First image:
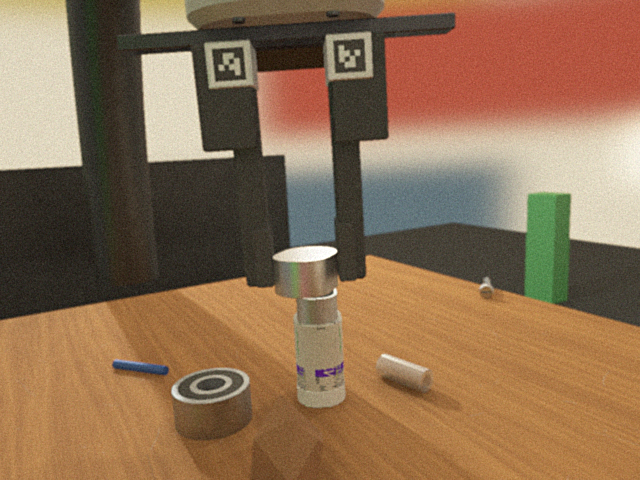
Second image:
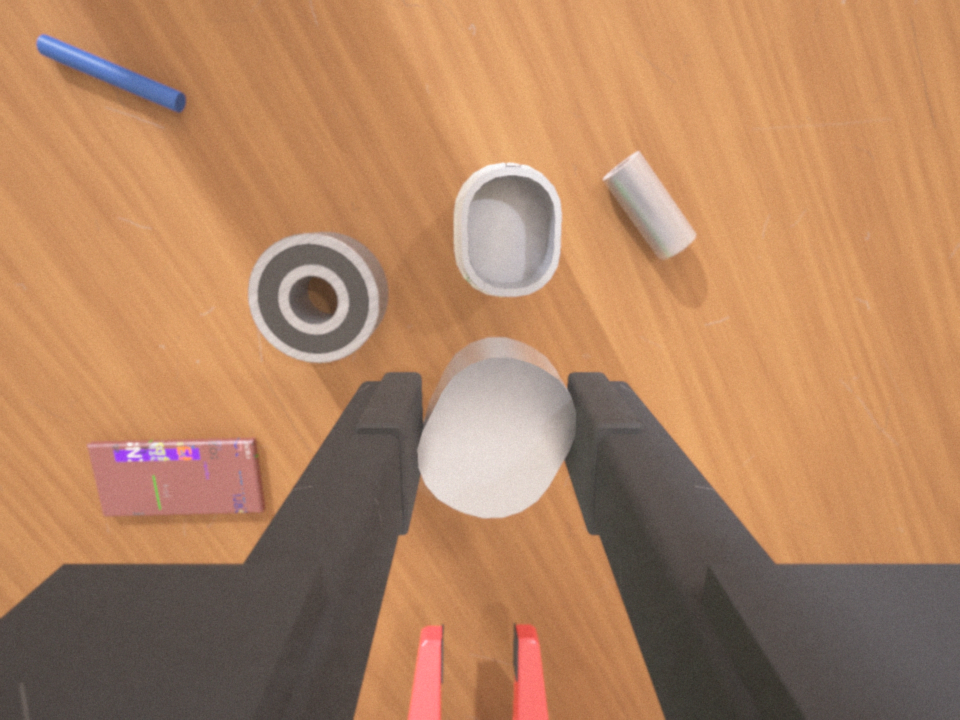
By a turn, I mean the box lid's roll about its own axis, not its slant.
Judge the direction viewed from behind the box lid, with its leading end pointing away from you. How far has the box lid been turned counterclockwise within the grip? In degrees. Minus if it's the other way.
-26
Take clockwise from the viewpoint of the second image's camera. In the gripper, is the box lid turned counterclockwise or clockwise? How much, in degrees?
Clockwise, 26°
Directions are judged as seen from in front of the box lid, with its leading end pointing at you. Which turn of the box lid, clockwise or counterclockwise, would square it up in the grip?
Clockwise
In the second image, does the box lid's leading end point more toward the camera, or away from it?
Away
